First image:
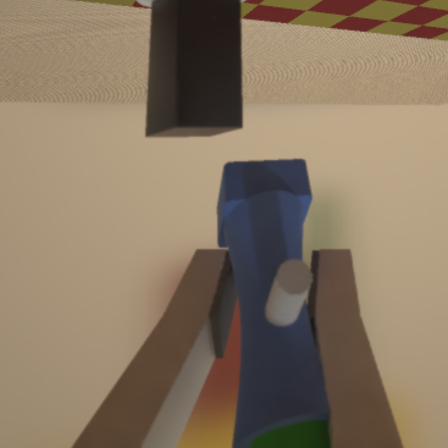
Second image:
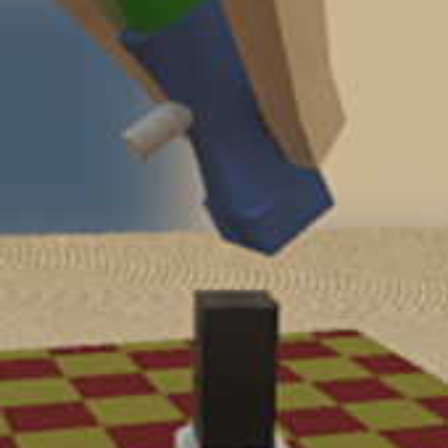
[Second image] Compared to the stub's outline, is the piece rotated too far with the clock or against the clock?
against

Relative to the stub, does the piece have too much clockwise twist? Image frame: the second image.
No.

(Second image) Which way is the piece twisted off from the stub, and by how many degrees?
Counterclockwise, 24°

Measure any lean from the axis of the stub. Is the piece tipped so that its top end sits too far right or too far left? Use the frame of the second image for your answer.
left

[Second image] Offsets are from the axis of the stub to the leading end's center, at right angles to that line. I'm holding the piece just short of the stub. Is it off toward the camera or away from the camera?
It's off away from the camera.

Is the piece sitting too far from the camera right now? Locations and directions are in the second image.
Yes

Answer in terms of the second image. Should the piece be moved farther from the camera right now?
No

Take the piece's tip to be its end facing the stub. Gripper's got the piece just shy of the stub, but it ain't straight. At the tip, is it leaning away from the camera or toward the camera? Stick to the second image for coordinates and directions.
Away

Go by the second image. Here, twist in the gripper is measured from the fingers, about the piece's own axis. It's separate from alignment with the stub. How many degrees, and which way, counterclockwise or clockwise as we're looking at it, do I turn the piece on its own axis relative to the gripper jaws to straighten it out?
15 degrees counterclockwise

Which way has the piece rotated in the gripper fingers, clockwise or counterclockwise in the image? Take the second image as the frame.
Clockwise

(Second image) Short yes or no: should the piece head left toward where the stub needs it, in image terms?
Yes

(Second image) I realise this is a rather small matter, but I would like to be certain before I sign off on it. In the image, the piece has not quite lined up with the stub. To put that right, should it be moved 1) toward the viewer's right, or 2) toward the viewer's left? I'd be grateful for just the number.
2
